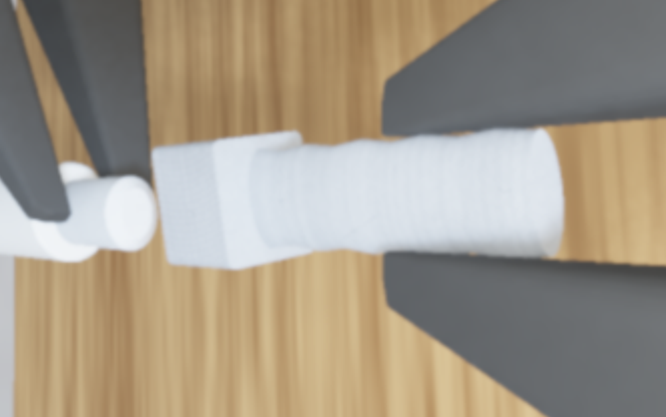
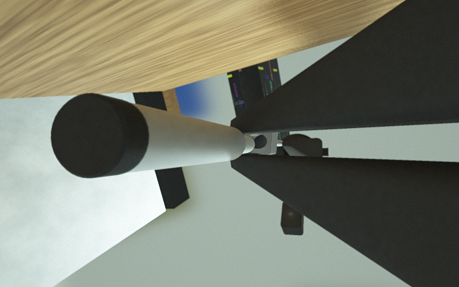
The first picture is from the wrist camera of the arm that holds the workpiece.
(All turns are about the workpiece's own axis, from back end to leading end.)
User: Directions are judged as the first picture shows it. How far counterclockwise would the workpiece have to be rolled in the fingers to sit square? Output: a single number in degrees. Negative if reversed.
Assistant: -7.8
